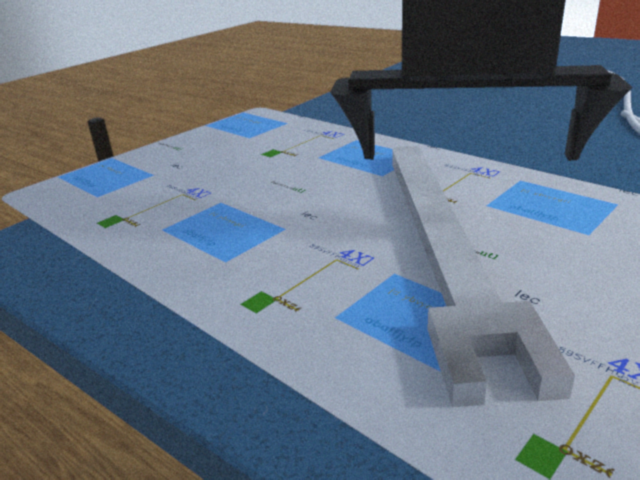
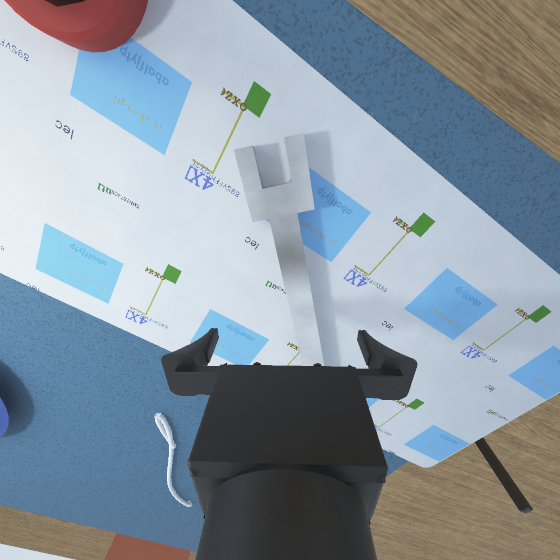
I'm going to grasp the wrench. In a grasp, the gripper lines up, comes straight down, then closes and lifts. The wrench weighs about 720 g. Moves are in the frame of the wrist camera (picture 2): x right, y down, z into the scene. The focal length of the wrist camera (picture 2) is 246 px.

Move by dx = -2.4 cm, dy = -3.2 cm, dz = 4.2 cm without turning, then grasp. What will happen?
It's held firmly, and lifts cleanly.

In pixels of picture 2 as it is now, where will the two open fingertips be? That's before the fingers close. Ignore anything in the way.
[203, 289] and [316, 290]
